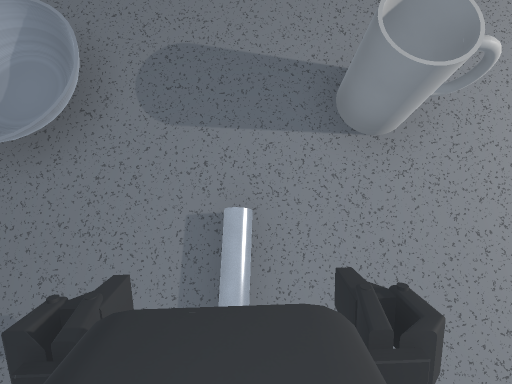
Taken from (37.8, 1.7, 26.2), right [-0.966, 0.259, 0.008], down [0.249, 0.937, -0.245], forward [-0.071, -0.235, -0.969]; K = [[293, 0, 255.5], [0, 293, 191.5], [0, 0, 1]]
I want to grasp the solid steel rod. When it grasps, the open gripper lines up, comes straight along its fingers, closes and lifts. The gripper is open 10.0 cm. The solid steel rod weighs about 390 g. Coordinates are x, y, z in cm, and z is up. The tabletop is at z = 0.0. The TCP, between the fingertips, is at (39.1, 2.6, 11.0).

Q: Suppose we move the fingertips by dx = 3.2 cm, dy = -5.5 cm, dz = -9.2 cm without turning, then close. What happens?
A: A finger hits the solid steel rod on the way in.
